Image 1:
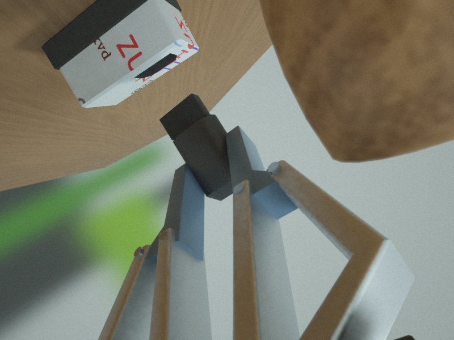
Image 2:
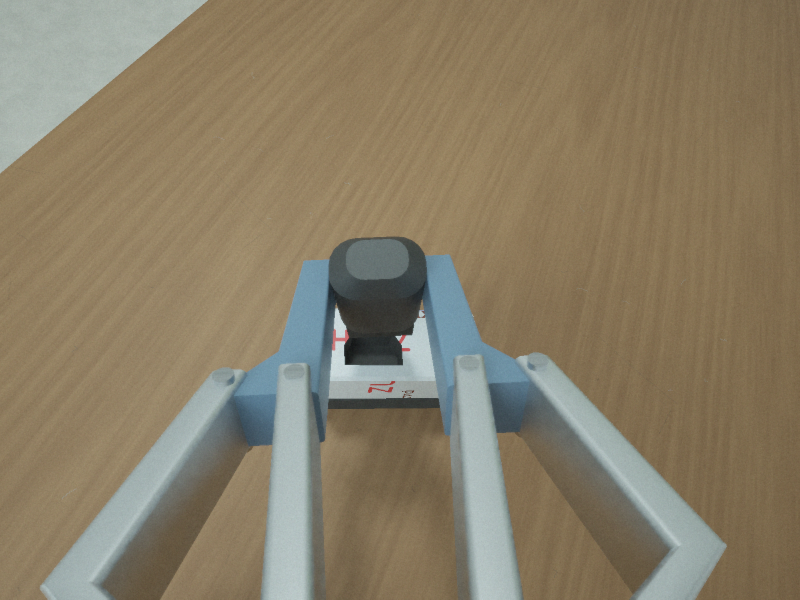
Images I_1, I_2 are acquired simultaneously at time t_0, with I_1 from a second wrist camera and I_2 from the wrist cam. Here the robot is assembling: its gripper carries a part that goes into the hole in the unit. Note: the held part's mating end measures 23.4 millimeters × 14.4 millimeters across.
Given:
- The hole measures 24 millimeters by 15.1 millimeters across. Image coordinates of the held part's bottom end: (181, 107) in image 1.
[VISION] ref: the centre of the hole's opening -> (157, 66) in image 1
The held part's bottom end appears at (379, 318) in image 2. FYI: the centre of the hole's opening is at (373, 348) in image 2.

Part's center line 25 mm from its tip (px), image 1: (204, 145)
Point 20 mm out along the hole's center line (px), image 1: (176, 100)
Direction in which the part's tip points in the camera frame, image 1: [-0.53, -0.84, 0.07]
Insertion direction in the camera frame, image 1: [-0.47, -0.87, -0.14]
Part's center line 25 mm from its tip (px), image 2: (378, 295)
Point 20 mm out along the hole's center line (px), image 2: (378, 326)
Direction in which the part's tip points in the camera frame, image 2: [-0.02, 0.32, 0.95]
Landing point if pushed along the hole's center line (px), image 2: (373, 345)
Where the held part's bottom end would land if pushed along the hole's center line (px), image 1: (158, 67)
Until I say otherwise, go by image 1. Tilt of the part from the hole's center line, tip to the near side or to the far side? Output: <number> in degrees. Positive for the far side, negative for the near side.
12.7
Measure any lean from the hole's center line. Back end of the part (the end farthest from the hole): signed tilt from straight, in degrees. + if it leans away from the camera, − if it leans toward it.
-12.7°
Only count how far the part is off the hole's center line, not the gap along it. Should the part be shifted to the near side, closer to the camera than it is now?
Yes
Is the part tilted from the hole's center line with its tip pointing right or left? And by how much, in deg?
3.4° left
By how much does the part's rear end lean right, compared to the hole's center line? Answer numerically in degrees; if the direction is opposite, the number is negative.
3.4
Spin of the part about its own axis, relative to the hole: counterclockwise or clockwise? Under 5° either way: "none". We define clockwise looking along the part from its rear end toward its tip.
none
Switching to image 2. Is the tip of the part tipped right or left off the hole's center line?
Right
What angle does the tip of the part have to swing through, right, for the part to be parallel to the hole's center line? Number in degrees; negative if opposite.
-4.6
